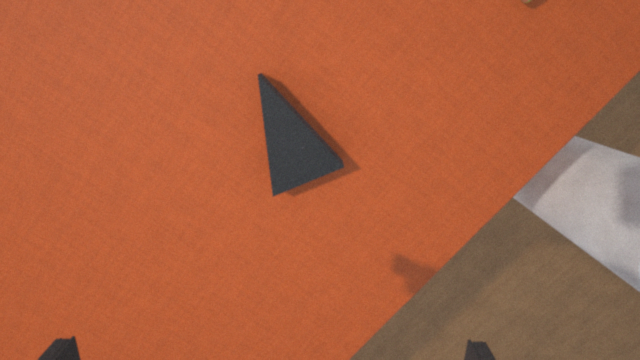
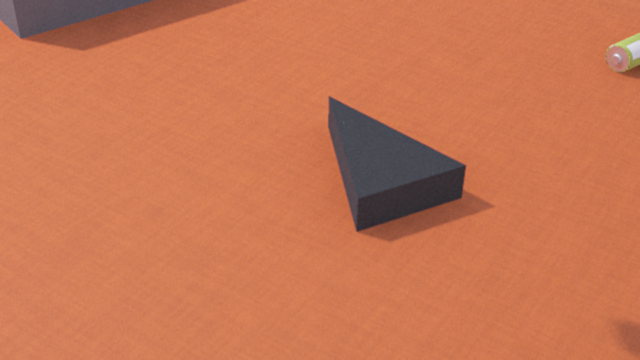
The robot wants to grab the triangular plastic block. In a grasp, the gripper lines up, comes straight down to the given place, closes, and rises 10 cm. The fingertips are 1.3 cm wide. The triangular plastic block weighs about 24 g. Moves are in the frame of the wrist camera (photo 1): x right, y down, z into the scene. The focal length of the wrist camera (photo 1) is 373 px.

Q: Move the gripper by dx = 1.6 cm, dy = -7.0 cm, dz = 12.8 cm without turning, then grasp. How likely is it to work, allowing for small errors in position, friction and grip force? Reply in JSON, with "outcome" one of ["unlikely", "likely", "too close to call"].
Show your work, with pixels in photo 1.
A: Open fingertips: (240, 142) and (409, 145)
Their height above the table: 0.7 cm
Way in: clear.
The fingers overlap it by 0.9 cm from their tips.
Width at the pads: 3.7 cm
Once gripped, the pads press on it about 20° from head-on.
Weight: about 24 g
Center of mass: (293, 145), 0.3 cm horizontally from the middle of where it's gripped
The pads can hold that.
Answer: {"outcome": "likely"}
